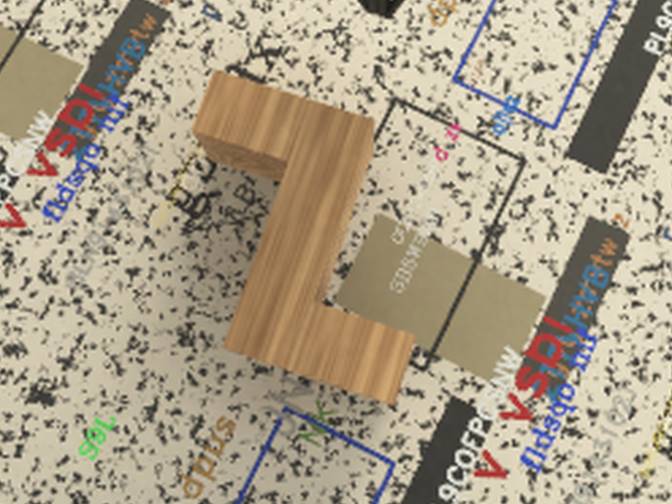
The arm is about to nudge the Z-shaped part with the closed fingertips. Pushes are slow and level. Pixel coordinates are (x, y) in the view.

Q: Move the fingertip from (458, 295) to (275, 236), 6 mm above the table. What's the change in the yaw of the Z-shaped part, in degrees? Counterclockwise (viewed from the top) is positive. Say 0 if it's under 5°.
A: 0
